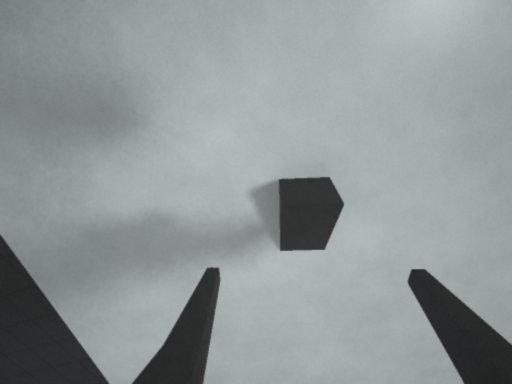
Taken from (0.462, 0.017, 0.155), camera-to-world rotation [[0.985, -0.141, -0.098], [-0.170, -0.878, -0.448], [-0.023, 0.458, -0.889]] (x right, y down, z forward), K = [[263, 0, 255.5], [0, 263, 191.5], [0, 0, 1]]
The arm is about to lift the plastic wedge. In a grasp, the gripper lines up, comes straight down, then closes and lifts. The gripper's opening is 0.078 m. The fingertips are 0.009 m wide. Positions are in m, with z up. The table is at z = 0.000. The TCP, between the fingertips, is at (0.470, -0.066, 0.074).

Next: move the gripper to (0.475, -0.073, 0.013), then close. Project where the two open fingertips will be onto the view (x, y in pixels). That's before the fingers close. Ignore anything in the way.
(244, 210) and (369, 210)

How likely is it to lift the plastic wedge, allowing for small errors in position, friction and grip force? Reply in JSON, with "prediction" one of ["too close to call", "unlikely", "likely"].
{"prediction": "likely"}

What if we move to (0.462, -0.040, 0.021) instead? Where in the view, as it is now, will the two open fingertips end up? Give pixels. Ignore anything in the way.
(207, 170) and (349, 170)

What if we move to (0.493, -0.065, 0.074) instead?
(274, 264) and (469, 266)

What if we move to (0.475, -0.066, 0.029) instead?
(239, 215) and (379, 215)

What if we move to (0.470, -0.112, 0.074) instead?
(241, 342) and (400, 344)
